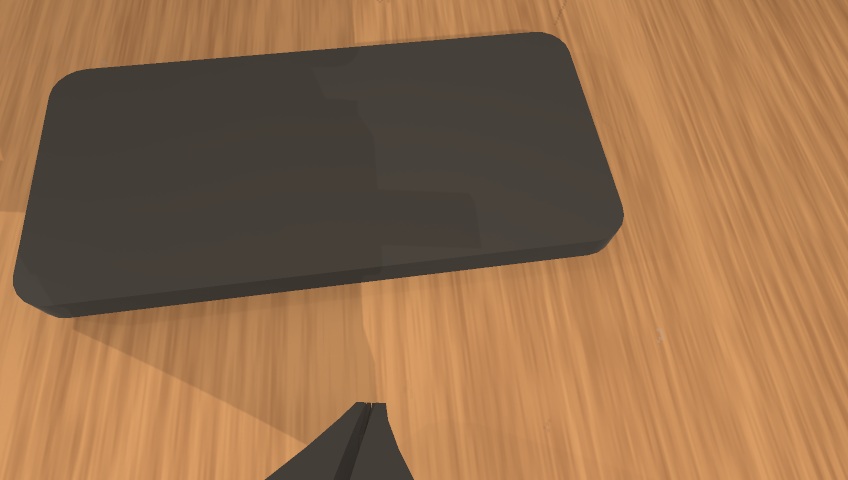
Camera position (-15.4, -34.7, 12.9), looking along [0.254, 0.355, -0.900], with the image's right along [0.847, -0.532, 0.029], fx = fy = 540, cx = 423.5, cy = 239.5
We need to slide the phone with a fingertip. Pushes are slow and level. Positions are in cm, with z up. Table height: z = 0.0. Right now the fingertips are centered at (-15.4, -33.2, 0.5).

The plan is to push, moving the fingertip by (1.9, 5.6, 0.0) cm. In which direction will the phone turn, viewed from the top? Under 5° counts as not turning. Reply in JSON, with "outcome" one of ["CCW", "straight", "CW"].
{"outcome": "straight"}
